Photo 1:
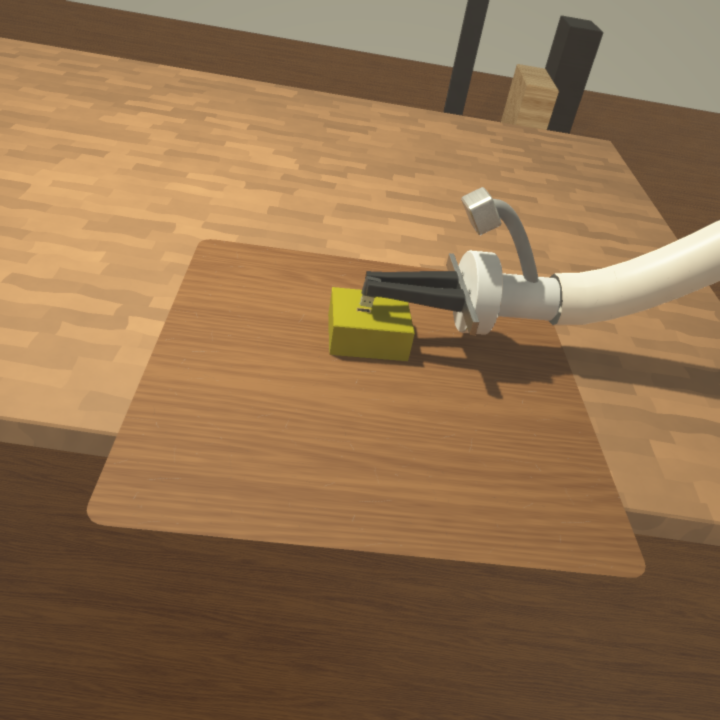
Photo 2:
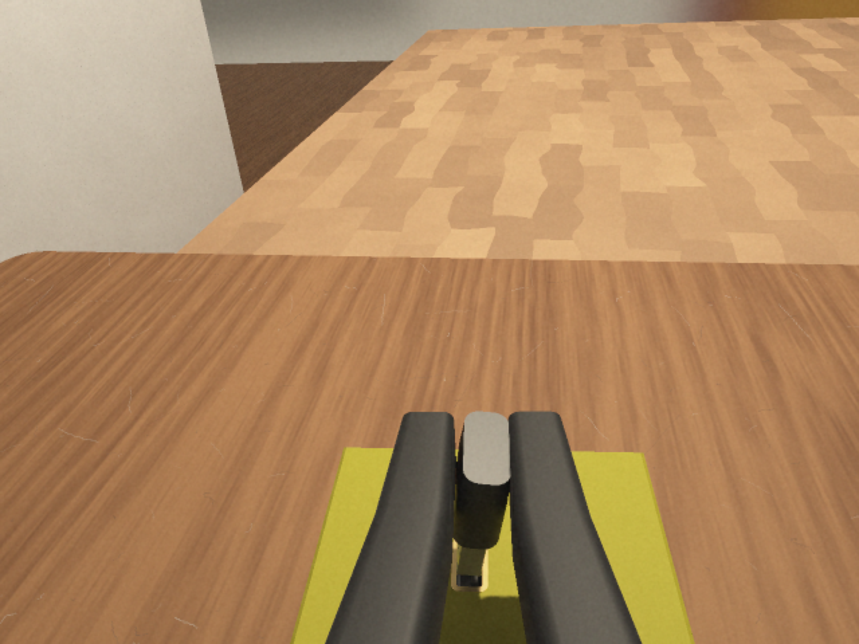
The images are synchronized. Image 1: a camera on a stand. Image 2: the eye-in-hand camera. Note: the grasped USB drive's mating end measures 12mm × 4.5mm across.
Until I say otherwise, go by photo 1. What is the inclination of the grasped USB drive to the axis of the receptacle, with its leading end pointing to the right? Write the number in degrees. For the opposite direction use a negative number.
-6
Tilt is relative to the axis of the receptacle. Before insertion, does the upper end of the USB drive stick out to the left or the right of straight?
right
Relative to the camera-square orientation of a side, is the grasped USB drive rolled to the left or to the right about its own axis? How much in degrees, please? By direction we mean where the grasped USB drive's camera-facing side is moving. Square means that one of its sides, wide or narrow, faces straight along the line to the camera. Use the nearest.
Unclear from this view: somewhere between 4 degrees right and 39 degrees right. I'd look again from closer, or from another side.
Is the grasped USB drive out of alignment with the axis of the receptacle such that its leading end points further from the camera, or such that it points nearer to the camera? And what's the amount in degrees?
8 degrees nearer
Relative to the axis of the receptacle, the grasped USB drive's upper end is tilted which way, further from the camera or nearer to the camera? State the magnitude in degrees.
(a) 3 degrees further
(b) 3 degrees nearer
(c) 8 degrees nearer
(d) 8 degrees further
d
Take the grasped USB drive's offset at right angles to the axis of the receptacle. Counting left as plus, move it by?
1.1 mm
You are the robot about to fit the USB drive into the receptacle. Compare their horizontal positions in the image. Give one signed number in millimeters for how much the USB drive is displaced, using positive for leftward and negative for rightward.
-1.1 mm
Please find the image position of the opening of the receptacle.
(363, 310)
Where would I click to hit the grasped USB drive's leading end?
(365, 305)
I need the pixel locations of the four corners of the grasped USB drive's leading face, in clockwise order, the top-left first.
(359, 303), (371, 305), (371, 308), (359, 305)
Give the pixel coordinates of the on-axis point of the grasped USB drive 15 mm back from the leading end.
(369, 292)
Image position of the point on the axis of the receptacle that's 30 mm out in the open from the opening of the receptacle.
(368, 284)
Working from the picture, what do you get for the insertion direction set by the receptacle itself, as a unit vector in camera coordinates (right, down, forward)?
[-0.15, 0.78, 0.61]
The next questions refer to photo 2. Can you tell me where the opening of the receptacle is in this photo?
(470, 558)
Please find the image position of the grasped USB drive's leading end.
(469, 545)
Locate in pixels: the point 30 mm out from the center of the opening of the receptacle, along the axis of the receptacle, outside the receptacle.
(466, 445)
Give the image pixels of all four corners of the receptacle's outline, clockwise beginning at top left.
(459, 532), (483, 532), (482, 587), (456, 586)
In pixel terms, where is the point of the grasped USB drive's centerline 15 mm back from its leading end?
(477, 499)
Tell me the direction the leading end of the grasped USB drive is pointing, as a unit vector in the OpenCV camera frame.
[-0.05, 0.75, 0.65]
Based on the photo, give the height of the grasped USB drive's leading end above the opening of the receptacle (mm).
5.3
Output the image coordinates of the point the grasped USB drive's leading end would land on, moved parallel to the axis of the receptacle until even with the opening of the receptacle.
(469, 563)
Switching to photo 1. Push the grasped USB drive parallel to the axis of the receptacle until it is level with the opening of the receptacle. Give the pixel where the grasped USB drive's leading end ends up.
(364, 310)
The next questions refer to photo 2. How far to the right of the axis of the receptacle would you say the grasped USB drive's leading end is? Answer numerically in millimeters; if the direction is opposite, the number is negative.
-0.1
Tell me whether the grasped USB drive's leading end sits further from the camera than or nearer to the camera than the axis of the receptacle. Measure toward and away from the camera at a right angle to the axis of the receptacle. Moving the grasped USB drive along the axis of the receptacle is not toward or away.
nearer
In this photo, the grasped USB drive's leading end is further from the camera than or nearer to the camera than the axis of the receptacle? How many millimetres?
1.1 mm nearer
